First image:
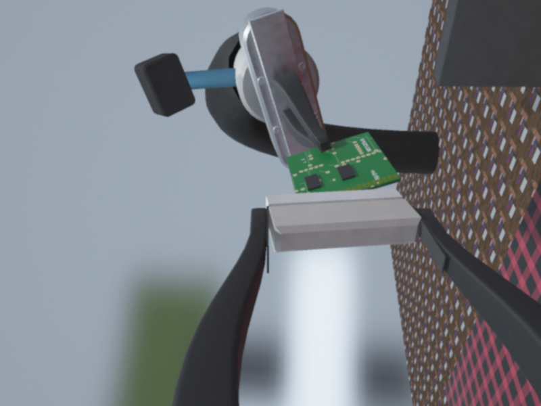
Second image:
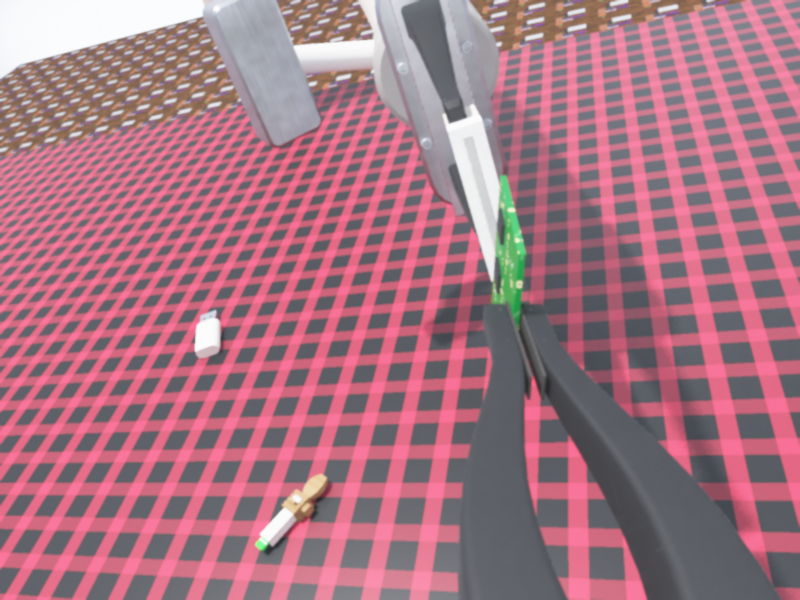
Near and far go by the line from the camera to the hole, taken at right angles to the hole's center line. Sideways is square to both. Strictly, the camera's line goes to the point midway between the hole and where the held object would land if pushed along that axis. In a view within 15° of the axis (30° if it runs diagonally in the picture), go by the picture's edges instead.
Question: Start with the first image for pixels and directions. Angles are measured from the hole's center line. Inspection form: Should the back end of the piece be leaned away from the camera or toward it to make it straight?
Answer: The back end should be leaned 2° away from the camera.
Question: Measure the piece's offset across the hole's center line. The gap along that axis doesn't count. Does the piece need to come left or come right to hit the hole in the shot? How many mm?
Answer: Left, 8 mm
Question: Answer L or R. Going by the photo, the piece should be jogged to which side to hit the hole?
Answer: L
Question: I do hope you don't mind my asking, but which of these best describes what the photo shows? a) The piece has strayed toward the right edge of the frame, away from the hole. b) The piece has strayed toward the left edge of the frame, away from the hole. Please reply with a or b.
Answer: a
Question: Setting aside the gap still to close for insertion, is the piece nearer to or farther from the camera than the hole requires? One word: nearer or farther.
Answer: farther
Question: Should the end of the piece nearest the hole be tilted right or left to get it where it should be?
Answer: right
